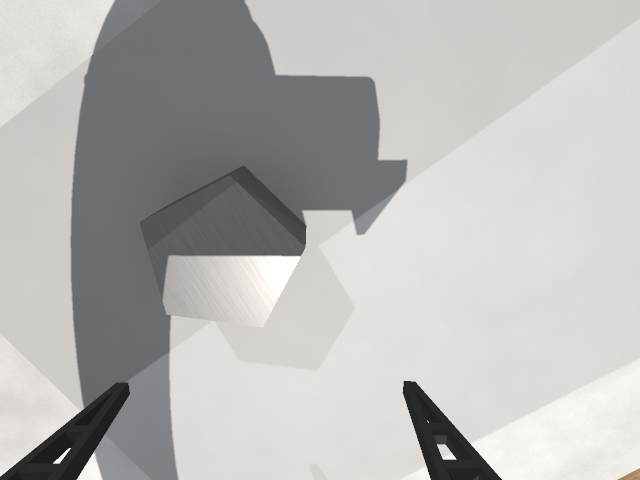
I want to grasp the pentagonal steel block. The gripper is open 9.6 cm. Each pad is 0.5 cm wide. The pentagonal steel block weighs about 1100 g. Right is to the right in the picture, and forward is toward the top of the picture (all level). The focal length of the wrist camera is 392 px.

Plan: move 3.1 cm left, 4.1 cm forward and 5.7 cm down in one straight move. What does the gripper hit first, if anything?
Nothing

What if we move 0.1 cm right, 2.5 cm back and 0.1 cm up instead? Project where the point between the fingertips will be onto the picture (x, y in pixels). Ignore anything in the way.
(274, 445)

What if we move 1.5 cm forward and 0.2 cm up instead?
(264, 353)

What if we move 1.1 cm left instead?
(236, 388)

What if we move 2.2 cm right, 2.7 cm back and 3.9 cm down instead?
(326, 381)
